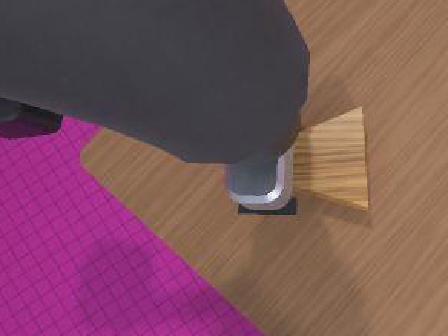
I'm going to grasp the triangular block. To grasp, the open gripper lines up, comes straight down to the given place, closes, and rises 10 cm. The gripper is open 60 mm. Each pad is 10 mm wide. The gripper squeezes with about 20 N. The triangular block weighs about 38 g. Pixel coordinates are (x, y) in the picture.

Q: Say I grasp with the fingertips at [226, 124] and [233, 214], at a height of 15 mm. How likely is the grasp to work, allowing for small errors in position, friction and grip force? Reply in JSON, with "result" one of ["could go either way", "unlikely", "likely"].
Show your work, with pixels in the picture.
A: Way in: clear.
The fingers overlap it by 6 mm from their tips.
Width at the pads: 6 mm
Once gripped, the pads press on it about 20° from head-on.
Weight: about 38 g
Center of mass: [318, 162], 57 mm horizontally from the middle of where it's gripped
The pads can hold that.
Answer: {"result": "likely"}
